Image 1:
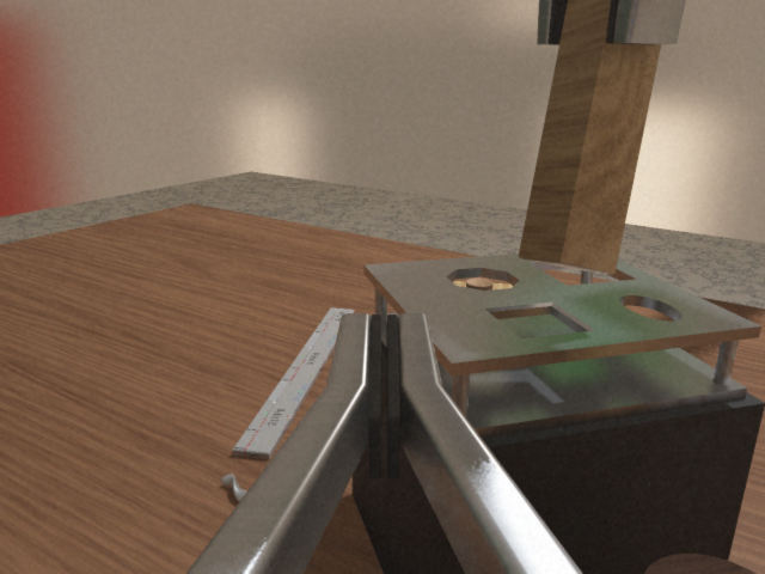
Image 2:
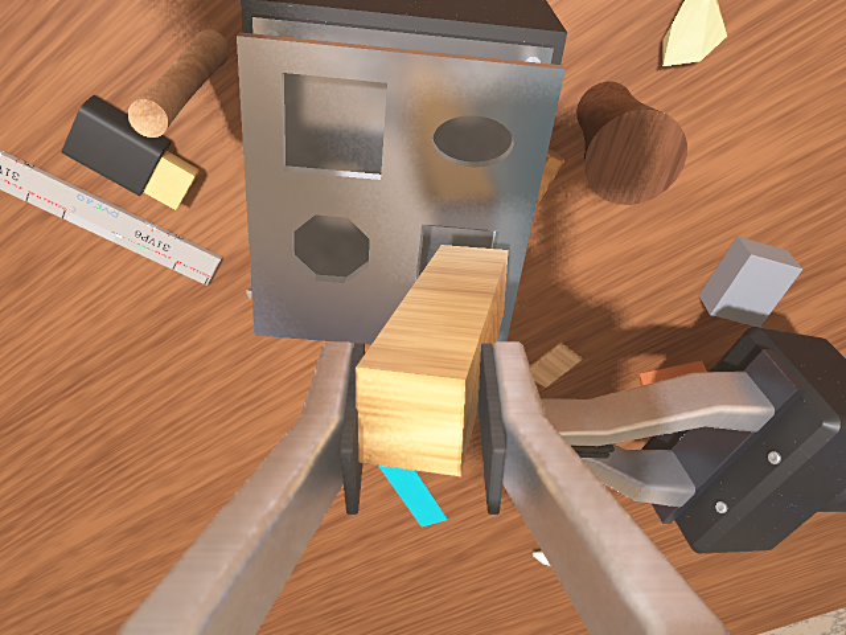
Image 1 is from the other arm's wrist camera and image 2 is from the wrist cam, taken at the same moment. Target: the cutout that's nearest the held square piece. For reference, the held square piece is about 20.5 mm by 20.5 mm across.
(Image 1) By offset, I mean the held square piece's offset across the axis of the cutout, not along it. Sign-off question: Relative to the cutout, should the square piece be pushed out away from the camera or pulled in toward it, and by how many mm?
Out away from the camera, 1 mm
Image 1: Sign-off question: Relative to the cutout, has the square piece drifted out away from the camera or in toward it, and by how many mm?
In toward the camera, 1 mm
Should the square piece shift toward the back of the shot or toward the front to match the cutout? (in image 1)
Toward the back
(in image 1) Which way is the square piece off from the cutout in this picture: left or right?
right
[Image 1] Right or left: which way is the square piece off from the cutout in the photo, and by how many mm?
Right, 6 mm
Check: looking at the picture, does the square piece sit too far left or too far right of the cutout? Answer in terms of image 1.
Too far right
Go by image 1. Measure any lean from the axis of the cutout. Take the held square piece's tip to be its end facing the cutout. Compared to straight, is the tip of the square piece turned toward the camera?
Yes
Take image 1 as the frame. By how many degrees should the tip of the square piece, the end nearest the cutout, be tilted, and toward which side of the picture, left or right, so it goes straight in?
5° to the right
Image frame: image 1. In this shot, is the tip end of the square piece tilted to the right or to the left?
It's tilted to the left.
